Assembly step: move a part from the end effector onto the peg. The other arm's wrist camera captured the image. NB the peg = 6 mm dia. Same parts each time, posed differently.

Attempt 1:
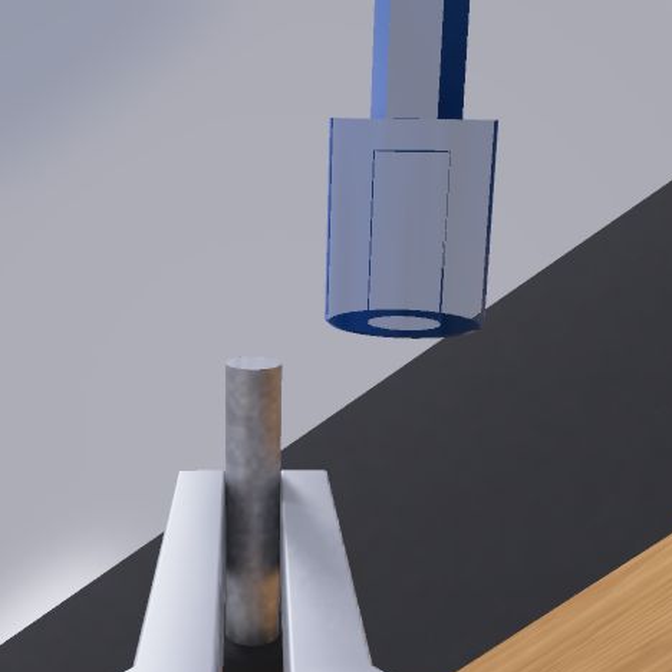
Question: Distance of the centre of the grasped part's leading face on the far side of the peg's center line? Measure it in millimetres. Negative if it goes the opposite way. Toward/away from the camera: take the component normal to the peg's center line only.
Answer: -15.6
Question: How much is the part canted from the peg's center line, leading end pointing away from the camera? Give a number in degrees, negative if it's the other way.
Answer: 0
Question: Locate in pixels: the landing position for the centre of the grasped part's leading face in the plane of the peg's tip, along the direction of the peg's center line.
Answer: x=399, y=405

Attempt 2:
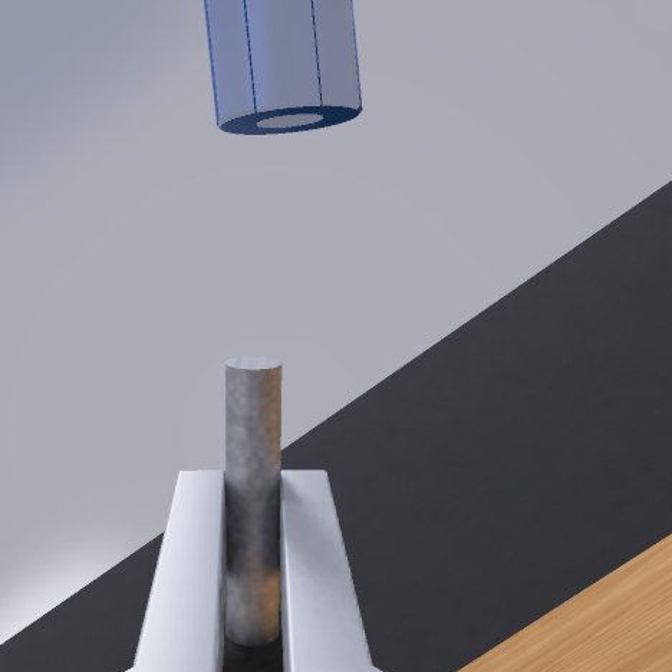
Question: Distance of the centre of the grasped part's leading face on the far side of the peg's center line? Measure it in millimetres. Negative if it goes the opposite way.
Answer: -3.6
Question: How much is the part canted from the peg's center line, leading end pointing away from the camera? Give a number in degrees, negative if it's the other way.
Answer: -10
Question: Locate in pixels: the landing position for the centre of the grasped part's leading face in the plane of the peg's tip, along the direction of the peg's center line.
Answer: x=286, y=371

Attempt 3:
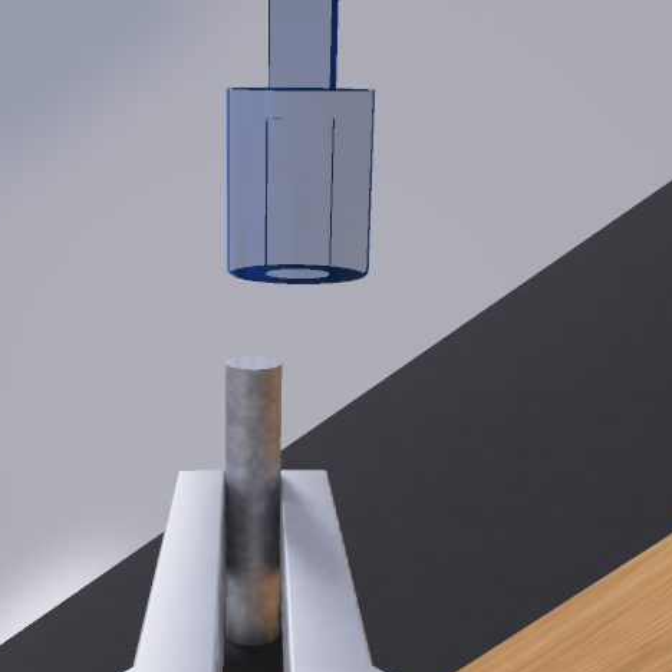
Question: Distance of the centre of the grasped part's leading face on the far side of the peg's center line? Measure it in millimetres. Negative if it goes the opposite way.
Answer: -4.3
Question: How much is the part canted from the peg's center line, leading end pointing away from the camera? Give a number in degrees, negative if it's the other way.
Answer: 0
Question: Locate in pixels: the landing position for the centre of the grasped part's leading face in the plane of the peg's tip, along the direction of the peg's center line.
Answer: x=295, y=373

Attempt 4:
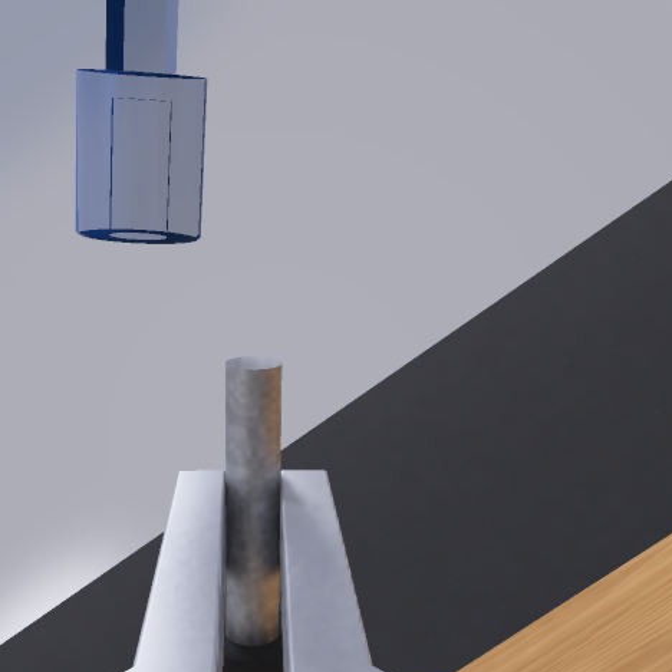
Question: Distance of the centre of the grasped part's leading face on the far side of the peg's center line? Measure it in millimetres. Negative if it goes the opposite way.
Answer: 12.2
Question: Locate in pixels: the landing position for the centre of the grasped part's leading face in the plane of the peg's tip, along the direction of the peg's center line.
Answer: x=141, y=339
